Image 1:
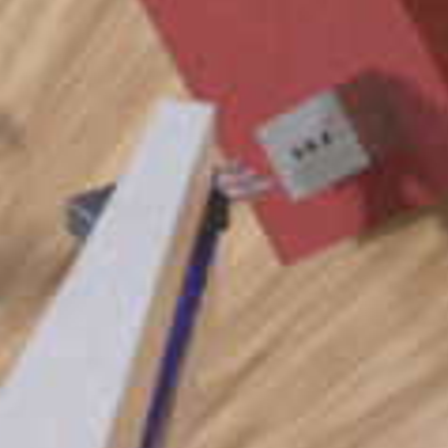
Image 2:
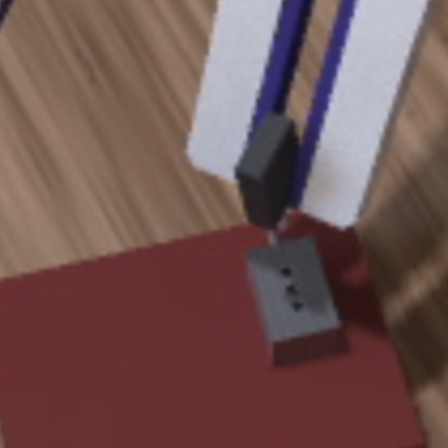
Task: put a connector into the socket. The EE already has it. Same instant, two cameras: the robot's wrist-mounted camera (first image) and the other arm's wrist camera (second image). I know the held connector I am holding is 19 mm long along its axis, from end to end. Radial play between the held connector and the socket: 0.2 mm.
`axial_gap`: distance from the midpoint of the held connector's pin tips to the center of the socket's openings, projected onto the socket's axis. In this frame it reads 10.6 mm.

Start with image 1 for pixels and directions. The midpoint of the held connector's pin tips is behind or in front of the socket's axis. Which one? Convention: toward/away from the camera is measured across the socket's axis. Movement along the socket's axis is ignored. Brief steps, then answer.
Image 1: tip at (254, 174), socket at (310, 146)
Image 2: tip at (283, 226), socket at (292, 288)
Let g be the gap along the axis, d the offset away from image 1's camera, and s the offset downward in image 1
s ≈ -0.1 mm
In image 1 it looks 6.2 mm out along the axis: 0.75 g + 0.66 d = 6.2
In image 2 it looks 7.6 mm out along the axis: 0.51 g - 0.84 d + 0.17 s = 7.6
Solving: g = 10.6 mm, d = -2.6 mm
So: in front

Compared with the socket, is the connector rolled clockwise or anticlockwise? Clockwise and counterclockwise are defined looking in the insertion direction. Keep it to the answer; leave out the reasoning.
clockwise
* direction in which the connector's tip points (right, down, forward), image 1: [0.63, -0.31, 0.72]
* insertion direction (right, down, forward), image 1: [0.57, -0.38, 0.73]
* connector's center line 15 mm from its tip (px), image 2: (268, 163)
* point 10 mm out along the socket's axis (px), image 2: (289, 246)
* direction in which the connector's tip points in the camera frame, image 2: [0.03, 0.42, 0.91]
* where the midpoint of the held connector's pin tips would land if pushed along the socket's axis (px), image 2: (286, 270)
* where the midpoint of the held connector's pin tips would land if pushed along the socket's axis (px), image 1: (325, 137)

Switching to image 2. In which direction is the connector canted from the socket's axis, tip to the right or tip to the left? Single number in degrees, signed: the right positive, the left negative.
5

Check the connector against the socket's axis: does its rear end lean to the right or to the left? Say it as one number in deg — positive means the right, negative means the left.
-5
